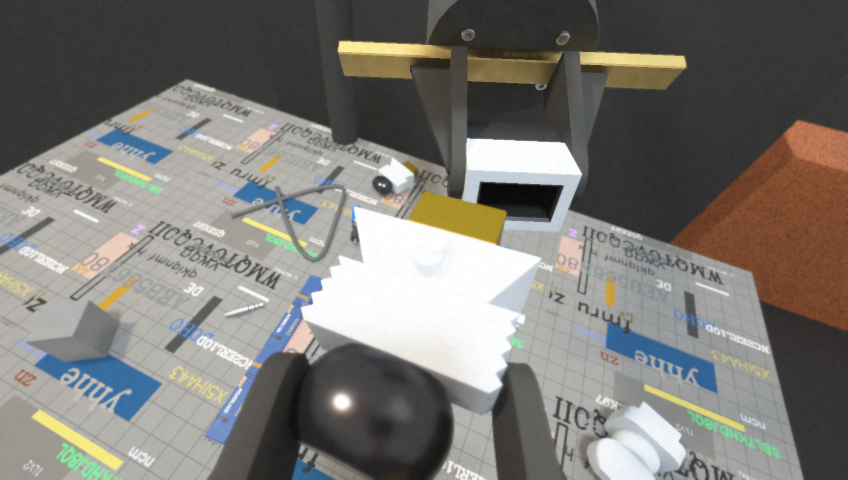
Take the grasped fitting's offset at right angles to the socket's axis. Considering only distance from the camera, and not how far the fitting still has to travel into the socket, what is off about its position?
It is too close to the camera

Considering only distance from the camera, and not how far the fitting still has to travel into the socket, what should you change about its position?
Move it farther from the camera

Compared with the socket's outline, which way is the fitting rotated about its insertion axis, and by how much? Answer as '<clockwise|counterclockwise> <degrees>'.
counterclockwise 2

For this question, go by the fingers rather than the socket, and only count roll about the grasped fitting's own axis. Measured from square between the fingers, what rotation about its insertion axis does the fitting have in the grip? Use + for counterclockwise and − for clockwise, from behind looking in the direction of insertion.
3°

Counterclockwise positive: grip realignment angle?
-3°

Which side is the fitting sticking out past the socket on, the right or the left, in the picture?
left

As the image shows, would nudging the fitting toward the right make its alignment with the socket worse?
No

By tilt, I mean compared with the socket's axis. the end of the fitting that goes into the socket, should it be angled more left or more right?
left

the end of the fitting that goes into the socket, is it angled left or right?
right
